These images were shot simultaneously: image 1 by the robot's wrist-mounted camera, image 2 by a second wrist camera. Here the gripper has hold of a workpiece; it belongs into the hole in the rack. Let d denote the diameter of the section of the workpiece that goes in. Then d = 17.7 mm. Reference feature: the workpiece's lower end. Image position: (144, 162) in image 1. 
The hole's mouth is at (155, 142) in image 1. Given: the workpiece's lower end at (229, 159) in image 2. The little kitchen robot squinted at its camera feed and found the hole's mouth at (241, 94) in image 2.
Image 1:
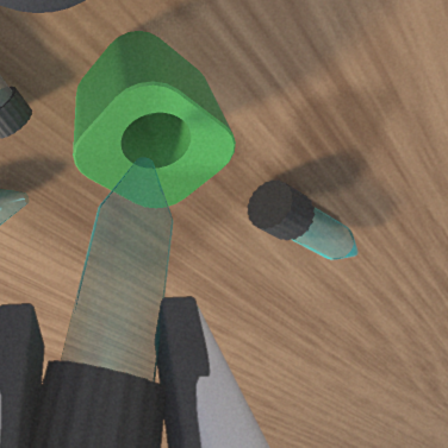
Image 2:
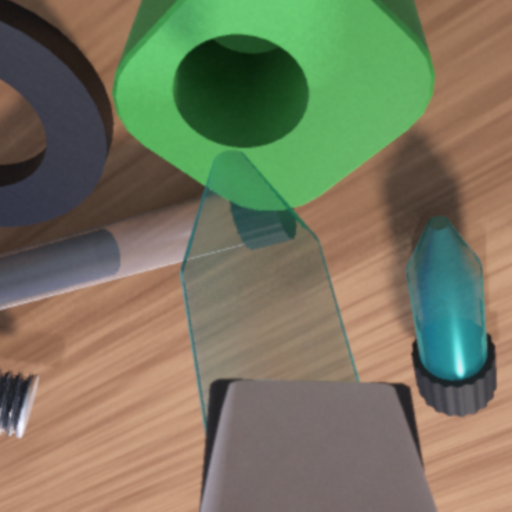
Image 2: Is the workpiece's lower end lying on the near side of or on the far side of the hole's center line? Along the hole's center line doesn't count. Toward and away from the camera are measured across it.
Far side
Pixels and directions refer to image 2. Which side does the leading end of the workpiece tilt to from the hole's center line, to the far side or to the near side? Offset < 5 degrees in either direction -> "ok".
Near side
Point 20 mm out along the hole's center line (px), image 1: (167, 193)
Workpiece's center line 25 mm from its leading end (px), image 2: (266, 330)
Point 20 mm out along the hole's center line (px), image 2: (232, 187)
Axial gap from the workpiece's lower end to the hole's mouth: 9.7 mm
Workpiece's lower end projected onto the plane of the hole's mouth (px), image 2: (233, 118)
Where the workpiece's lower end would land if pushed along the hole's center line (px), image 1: (140, 139)
